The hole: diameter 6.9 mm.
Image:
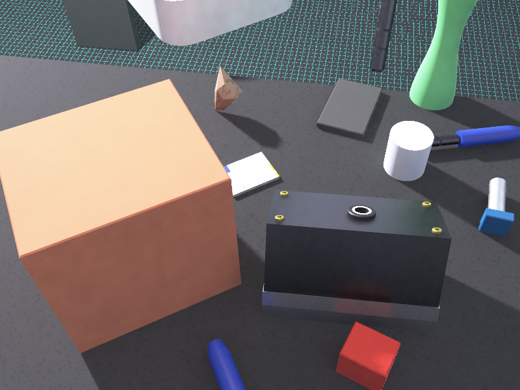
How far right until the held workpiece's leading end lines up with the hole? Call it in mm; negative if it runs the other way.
0.6
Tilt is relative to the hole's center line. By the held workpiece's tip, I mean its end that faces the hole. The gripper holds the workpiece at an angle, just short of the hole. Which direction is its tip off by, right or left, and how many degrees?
Left, 3.8 degrees
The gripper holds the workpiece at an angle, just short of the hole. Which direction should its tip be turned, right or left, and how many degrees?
Right, 3.8 degrees
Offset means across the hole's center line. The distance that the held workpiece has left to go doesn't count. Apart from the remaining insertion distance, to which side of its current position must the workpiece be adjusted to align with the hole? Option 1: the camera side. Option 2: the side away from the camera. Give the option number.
2
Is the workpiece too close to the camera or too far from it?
Too close
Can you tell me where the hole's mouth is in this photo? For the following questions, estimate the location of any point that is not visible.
(361, 210)
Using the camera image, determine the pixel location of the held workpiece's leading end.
(376, 71)
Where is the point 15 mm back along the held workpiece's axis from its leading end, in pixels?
(382, 34)
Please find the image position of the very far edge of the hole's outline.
(362, 207)
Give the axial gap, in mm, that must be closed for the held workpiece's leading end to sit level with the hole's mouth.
66.8 mm
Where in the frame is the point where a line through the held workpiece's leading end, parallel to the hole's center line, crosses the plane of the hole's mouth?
(360, 212)
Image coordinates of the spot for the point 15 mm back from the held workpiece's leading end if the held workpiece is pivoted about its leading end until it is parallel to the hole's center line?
(380, 34)
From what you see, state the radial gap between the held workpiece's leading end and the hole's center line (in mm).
2.7
